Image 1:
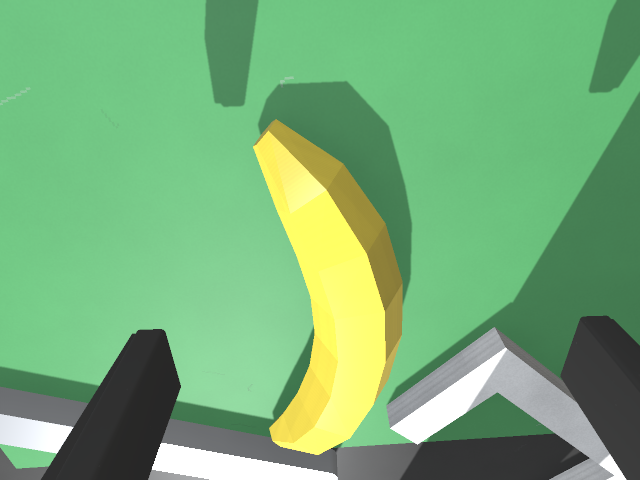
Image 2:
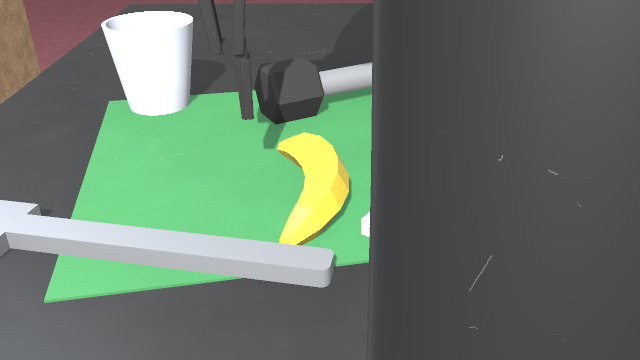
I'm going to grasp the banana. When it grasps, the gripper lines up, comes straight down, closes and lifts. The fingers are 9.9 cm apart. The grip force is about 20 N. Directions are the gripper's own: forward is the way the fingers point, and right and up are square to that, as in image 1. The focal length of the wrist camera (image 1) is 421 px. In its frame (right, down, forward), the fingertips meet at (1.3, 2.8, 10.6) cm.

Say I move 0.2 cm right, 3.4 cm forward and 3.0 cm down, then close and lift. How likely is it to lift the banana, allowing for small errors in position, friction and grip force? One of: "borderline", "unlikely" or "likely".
borderline

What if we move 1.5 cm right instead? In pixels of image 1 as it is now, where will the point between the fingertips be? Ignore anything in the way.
(430, 351)

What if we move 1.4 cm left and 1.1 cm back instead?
(313, 390)

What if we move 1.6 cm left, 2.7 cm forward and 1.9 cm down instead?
(310, 336)
